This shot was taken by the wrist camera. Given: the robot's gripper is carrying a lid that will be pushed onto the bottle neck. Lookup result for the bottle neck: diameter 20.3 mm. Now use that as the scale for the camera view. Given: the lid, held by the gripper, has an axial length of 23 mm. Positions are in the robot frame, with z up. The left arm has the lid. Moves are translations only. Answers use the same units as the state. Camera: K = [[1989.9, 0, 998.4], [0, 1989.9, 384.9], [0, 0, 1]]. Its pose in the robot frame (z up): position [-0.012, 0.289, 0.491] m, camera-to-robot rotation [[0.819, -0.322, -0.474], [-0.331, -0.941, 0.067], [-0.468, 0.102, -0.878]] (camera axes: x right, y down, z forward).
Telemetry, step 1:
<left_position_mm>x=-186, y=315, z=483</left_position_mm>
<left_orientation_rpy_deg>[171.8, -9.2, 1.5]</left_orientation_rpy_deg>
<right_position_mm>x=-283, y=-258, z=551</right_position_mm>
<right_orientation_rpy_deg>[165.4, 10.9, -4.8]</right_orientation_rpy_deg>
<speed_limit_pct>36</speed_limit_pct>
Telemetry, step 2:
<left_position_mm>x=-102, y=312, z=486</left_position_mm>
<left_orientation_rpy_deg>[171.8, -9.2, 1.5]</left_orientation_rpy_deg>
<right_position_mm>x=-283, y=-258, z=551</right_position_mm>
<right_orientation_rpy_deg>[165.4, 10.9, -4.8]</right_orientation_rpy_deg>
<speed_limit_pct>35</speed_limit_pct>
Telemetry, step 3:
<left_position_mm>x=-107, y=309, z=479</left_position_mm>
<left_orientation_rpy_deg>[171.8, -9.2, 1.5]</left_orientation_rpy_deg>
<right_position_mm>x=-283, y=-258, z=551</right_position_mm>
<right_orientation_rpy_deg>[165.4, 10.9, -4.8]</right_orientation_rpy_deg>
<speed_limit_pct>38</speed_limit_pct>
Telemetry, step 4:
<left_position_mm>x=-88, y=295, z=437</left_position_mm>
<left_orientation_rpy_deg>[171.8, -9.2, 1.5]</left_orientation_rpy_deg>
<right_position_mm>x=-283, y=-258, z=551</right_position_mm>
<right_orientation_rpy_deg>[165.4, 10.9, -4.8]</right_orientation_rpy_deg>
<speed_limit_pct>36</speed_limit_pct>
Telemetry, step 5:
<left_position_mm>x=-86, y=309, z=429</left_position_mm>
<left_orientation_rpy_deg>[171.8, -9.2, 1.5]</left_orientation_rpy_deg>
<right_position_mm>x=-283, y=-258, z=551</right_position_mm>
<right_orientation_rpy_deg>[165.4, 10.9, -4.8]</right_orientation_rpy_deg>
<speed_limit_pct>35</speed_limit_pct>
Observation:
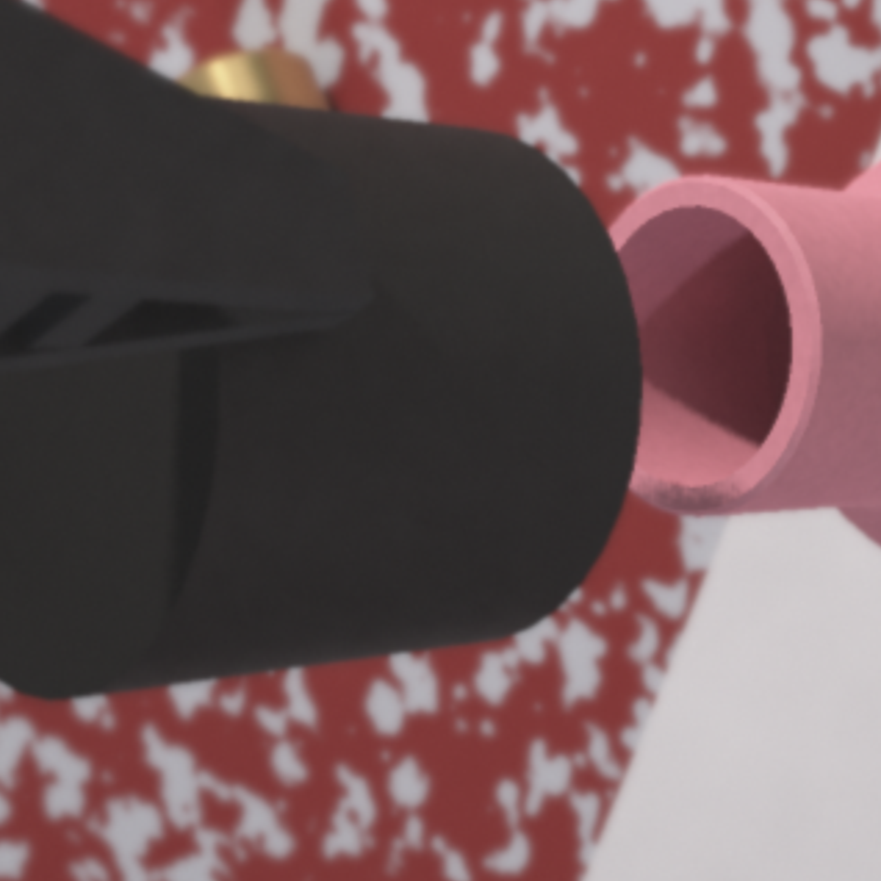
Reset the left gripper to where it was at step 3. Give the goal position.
x=-107, y=309, z=479
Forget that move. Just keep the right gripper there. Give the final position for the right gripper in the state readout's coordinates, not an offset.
x=-283, y=-258, z=551
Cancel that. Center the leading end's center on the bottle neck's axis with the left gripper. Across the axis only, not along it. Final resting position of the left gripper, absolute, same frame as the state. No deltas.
x=-86, y=311, z=429
